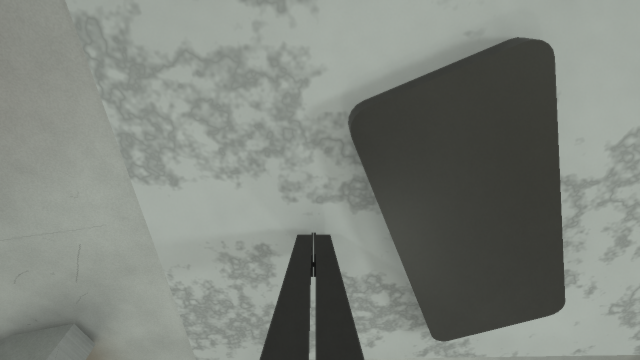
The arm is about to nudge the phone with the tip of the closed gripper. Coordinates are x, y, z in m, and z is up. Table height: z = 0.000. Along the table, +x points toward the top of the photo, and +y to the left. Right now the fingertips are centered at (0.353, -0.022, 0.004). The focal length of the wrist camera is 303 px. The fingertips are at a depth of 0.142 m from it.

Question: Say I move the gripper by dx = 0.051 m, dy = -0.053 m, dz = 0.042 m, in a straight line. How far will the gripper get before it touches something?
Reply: All the way

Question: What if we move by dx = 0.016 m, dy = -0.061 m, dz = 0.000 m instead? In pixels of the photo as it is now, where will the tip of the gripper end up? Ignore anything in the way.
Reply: (451, 214)

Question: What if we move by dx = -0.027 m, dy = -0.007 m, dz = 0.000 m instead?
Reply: (327, 283)

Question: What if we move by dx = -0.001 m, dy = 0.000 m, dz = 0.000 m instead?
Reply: (313, 245)
